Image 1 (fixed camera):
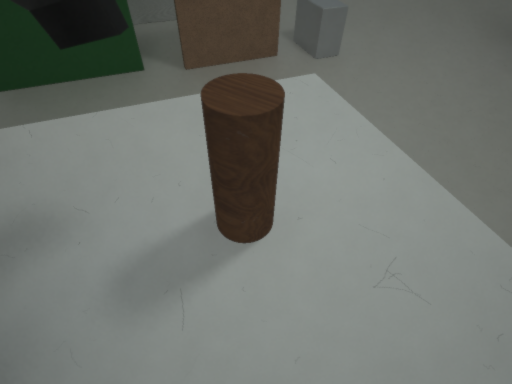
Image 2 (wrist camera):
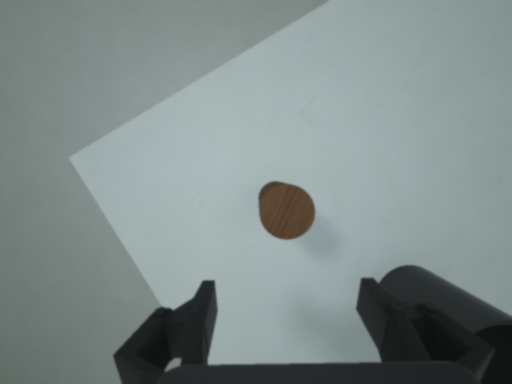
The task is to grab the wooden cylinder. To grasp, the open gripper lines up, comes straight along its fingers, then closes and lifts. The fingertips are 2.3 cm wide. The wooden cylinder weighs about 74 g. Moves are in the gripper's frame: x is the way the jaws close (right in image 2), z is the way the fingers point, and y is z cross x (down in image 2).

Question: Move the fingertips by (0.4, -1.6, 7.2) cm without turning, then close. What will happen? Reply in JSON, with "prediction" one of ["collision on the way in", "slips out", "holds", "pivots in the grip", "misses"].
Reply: {"prediction": "holds"}

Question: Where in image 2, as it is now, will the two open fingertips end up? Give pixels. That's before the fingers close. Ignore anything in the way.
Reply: (233, 215) and (327, 213)

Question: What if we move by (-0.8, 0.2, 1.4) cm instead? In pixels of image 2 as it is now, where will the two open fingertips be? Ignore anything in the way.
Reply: (208, 281) and (335, 279)

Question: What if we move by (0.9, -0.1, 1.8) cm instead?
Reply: (234, 273) and (359, 271)

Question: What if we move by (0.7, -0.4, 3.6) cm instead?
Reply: (234, 252) and (346, 251)

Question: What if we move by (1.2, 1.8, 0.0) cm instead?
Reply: (240, 319) and (375, 317)
